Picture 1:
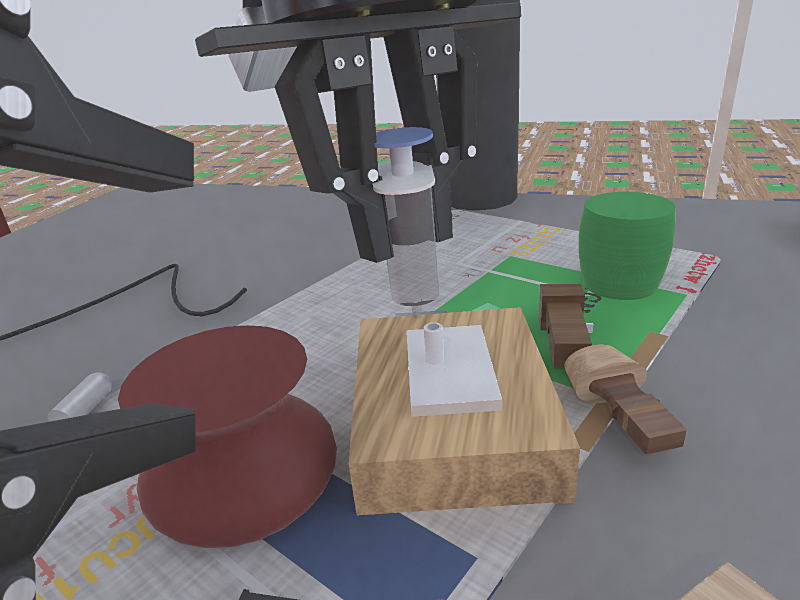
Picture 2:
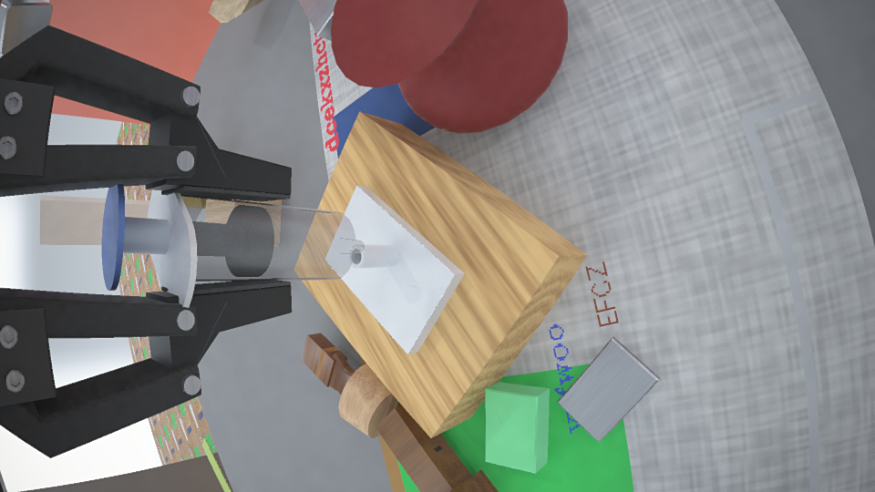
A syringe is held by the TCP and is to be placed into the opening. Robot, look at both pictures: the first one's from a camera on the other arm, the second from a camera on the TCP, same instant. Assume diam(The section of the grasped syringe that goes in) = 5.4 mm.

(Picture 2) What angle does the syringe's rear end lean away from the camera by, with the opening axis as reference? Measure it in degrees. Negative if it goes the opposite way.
0
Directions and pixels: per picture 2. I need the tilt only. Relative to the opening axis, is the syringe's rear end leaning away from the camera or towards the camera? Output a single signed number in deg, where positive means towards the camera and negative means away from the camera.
0
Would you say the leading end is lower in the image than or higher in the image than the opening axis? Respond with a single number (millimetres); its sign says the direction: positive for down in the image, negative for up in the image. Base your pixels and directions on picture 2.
-3.4
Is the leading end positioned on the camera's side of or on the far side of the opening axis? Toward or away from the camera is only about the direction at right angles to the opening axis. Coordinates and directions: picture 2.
camera's side
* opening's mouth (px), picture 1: [433, 326]
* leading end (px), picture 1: [417, 316]
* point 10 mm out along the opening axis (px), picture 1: [432, 307]
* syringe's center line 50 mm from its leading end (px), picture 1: [407, 213]
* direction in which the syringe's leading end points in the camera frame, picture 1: [0.11, 0.87, 0.49]
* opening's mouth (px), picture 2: [356, 256]
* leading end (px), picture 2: [360, 246]
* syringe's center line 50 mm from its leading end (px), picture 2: [224, 240]
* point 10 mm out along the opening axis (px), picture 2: [334, 257]
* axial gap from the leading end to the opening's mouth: 4.0 mm
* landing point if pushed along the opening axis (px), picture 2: [369, 246]
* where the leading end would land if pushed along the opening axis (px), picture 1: [418, 323]
